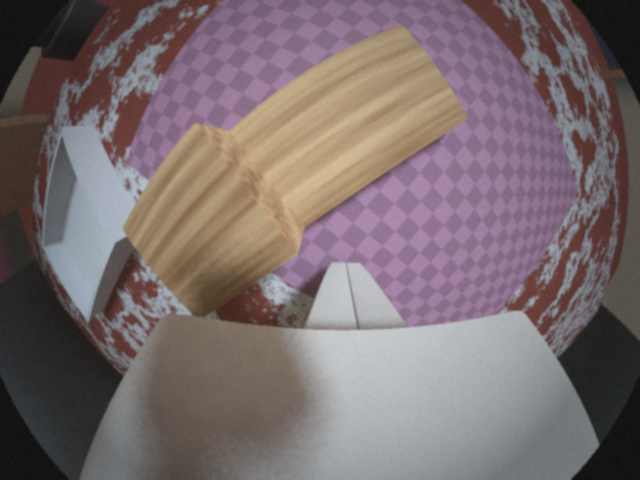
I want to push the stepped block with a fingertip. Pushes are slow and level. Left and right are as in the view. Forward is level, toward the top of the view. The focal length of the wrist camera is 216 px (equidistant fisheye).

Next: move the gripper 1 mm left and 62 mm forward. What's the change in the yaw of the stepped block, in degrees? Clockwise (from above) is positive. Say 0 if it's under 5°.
-23
